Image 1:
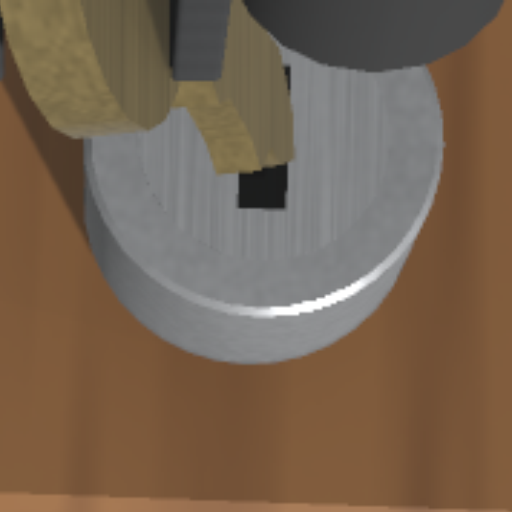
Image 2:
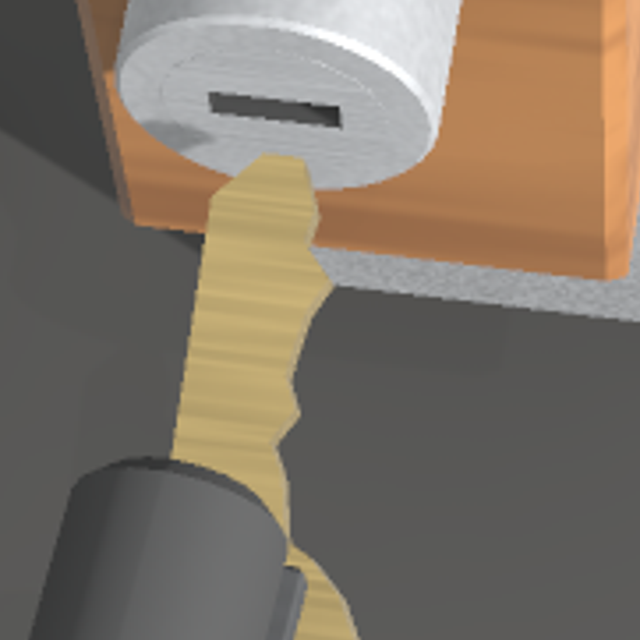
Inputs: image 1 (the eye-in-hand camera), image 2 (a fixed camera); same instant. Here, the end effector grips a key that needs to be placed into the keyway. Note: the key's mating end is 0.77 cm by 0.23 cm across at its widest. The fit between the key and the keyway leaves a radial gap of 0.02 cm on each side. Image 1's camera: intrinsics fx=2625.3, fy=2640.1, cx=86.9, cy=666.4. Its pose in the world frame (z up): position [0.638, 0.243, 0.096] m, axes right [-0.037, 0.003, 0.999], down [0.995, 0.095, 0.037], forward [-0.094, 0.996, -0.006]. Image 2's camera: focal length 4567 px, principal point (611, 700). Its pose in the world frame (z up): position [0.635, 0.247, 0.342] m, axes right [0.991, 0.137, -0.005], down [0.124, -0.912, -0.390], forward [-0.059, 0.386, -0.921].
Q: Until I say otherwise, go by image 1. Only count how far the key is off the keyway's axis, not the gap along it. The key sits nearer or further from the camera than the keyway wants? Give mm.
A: Nearer, 1 mm.
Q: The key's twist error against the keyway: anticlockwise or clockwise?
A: The twist error is anticlockwise.
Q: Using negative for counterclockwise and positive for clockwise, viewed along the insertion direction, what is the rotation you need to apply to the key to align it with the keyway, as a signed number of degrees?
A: +2°
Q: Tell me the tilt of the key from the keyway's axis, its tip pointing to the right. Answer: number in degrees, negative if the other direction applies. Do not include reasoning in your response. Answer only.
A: 18
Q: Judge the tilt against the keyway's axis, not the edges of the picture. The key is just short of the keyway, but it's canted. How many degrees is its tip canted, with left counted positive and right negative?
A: -18°
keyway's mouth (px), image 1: (264, 136)
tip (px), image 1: (272, 140)
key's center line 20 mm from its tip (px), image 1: (165, 7)
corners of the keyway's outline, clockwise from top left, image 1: (242, 63), (290, 65), (286, 210), (237, 208)
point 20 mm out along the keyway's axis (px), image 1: (291, 10)
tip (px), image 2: (285, 159)
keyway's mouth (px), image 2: (275, 109)
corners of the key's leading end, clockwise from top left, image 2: (263, 152), (301, 157), (308, 165), (270, 161)
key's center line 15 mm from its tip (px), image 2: (248, 405)
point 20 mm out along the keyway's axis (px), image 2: (218, 404)
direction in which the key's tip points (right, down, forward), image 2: [0.14, -0.99, 0.08]
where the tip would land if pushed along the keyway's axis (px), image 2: (295, 109)
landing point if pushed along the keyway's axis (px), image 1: (268, 159)
